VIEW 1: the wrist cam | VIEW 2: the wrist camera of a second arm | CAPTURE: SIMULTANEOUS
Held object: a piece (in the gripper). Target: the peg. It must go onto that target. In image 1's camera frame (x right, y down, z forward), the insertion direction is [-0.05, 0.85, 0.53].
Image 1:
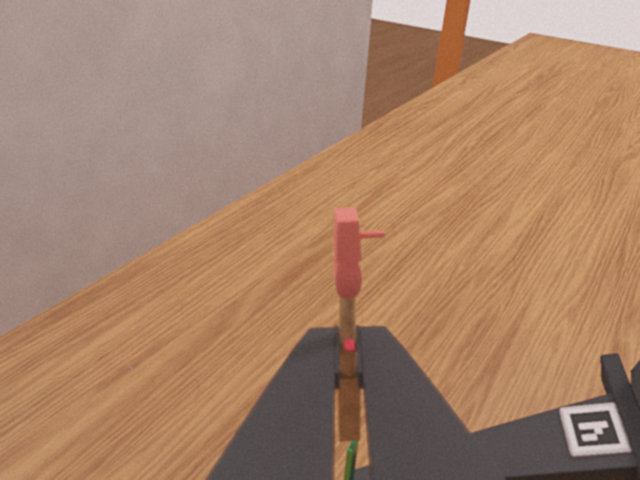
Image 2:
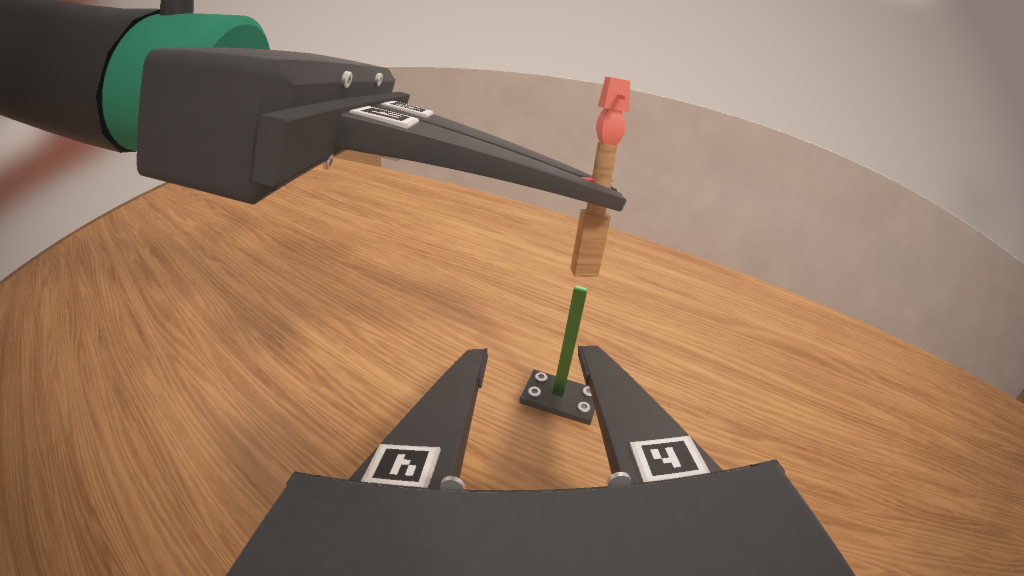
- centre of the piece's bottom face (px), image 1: (348, 428)
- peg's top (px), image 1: (353, 443)
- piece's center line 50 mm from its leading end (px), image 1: (347, 288)
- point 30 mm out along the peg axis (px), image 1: (362, 369)
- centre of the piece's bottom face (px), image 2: (584, 273)
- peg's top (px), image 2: (580, 287)
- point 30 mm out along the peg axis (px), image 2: (594, 215)
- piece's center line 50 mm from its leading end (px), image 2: (608, 140)
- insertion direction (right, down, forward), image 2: [-0.06, 0.81, 0.58]
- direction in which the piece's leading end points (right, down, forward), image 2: [-0.09, 0.86, 0.51]
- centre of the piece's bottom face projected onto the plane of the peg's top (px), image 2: (581, 284)
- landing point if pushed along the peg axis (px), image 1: (346, 441)
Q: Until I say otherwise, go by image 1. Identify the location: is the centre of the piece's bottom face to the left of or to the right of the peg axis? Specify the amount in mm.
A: left, 1.9 mm
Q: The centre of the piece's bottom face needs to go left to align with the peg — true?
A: no
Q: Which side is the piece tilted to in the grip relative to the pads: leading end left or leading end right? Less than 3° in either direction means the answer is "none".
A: none
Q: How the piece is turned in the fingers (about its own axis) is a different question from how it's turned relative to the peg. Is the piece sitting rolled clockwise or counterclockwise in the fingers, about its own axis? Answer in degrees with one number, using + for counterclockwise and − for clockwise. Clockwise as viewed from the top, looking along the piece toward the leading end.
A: 4
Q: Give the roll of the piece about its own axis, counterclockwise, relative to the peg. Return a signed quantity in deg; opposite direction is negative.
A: 28
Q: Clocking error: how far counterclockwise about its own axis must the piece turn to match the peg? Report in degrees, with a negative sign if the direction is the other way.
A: -28
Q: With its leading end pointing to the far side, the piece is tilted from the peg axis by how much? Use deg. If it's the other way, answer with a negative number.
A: -1
